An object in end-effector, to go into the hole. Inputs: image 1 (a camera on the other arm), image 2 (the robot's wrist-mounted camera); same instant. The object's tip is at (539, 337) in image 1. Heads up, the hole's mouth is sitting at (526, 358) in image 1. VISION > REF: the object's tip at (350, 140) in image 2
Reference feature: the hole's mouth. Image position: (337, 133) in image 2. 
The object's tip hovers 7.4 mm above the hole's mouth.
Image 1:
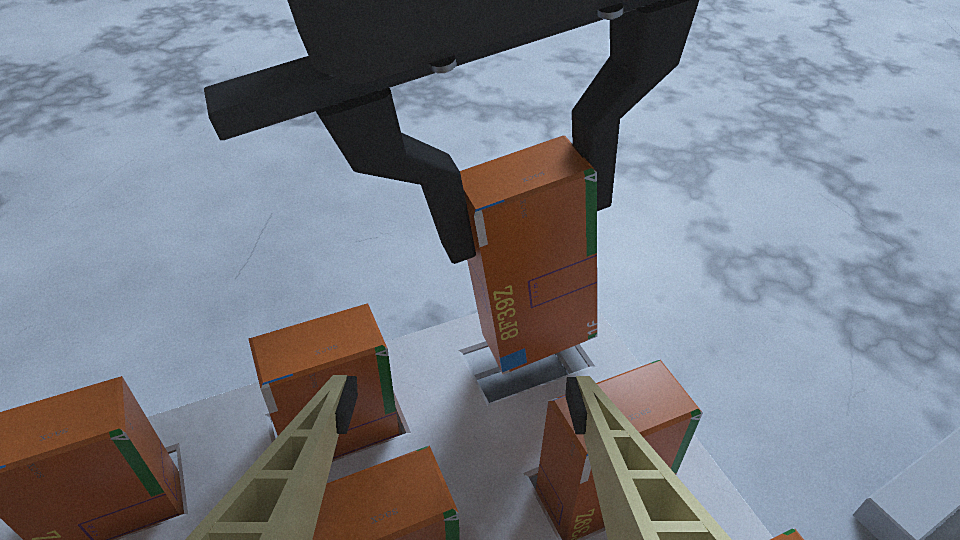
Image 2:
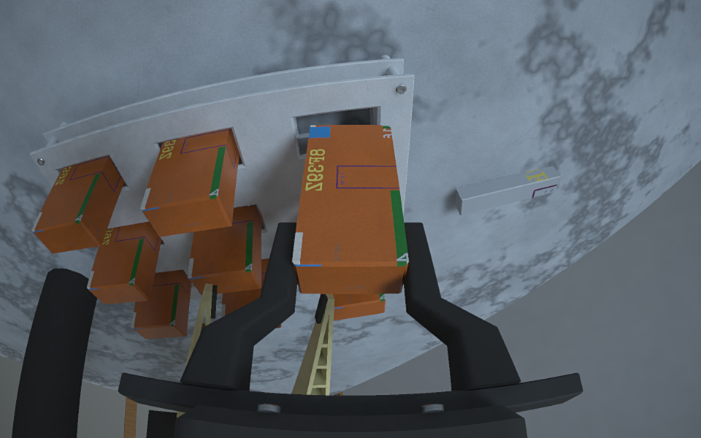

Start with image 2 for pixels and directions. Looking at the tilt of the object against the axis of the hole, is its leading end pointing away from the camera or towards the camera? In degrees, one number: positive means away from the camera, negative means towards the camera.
2
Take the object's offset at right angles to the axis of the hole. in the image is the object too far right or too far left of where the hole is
too far right
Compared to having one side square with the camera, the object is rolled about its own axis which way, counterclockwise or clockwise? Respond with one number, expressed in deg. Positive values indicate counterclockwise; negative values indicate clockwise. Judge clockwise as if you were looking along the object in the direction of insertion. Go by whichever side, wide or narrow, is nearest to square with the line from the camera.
0
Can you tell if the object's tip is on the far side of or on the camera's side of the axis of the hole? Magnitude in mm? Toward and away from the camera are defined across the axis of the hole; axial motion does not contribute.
0 mm
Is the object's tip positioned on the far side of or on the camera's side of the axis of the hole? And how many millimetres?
0 mm
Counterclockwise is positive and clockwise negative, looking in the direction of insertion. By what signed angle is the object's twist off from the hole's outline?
-3°
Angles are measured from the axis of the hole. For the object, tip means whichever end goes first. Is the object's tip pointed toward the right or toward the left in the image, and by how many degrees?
Toward the right, 8°
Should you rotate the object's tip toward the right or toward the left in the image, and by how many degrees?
Toward the left, 8°
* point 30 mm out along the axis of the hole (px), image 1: (532, 292)
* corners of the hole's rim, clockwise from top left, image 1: (462, 351), (558, 319), (590, 364), (489, 401)
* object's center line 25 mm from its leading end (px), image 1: (533, 284)
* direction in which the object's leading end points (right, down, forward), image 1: [0.13, 0.68, 0.72]
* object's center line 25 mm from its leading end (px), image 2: (350, 182)
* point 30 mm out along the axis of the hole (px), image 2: (347, 180)
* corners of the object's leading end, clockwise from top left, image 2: (313, 125), (387, 125), (385, 155), (315, 155)
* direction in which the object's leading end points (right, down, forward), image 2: [0.00, -0.75, 0.66]
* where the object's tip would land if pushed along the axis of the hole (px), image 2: (347, 130)
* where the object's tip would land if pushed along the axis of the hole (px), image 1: (537, 352)
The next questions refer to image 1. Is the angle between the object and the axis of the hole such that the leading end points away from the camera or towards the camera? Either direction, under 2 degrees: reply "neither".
away
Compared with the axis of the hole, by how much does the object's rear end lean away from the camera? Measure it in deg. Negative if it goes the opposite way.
-4
